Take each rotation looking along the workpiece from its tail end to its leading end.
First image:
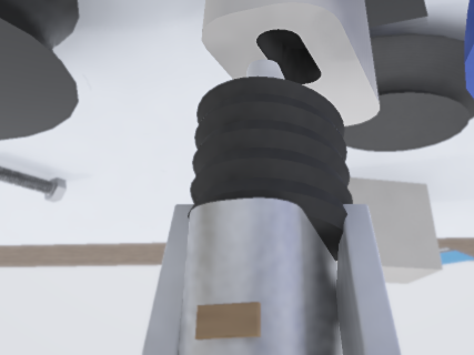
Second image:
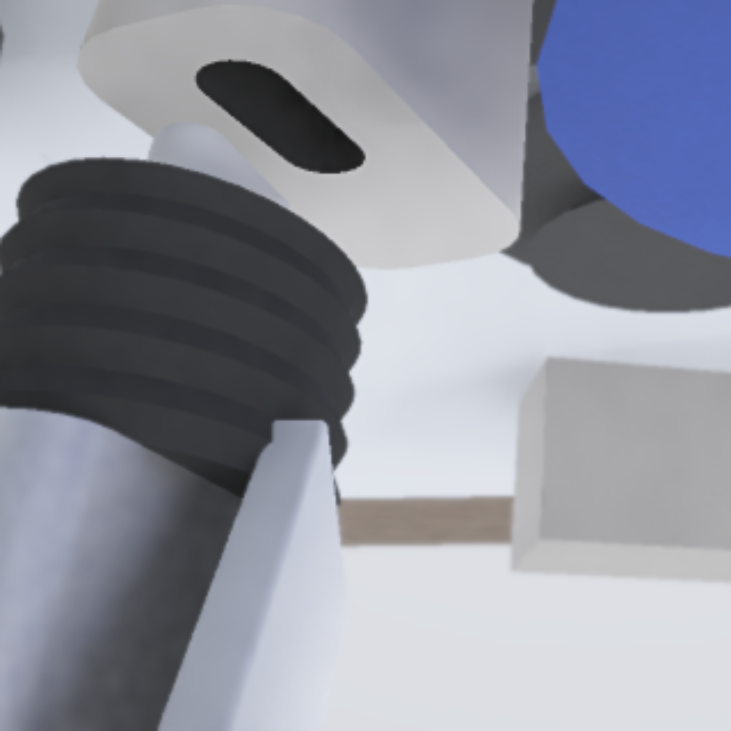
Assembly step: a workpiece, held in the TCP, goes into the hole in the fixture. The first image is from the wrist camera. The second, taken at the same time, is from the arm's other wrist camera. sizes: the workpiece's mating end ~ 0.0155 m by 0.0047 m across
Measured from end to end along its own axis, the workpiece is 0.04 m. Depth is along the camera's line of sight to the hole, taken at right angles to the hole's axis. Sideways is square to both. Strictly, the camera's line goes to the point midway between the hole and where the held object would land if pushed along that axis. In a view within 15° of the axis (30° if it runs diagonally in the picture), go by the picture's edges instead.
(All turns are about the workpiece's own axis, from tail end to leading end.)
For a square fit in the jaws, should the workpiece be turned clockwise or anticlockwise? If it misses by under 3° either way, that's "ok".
clockwise
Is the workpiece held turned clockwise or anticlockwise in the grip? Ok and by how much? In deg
anticlockwise, 13.6°
